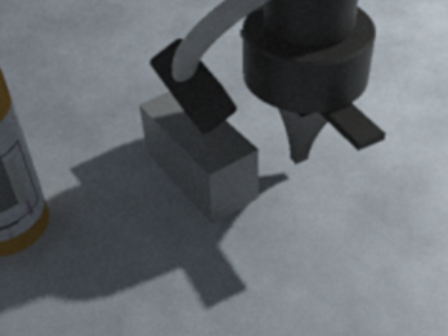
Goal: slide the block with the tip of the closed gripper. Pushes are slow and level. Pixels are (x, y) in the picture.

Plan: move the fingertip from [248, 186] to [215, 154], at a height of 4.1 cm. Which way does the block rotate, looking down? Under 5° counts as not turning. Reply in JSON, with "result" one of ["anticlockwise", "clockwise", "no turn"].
{"result": "no turn"}
